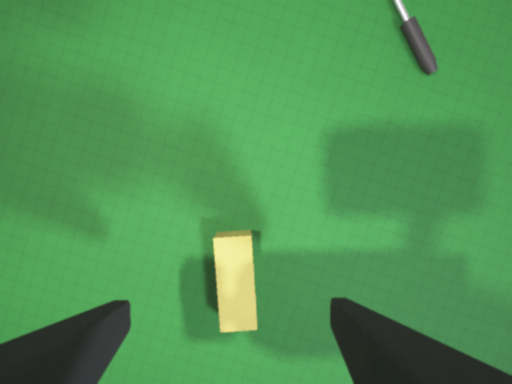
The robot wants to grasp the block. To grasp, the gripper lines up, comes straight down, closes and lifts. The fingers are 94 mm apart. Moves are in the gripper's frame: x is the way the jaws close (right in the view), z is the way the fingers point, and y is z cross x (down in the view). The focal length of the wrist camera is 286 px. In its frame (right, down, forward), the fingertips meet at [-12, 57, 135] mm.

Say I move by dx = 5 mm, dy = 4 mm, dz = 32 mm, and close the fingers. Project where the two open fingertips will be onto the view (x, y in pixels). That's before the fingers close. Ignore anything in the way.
[162, 294] and [323, 292]

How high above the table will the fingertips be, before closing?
26 mm

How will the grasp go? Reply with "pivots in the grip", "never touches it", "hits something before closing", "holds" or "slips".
never touches it

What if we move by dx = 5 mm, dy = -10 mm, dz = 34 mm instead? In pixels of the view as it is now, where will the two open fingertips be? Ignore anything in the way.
[163, 269] and [323, 267]

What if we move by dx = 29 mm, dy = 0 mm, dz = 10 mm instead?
[195, 304] and [380, 302]

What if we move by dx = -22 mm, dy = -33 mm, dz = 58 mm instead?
[132, 223] and [273, 222]
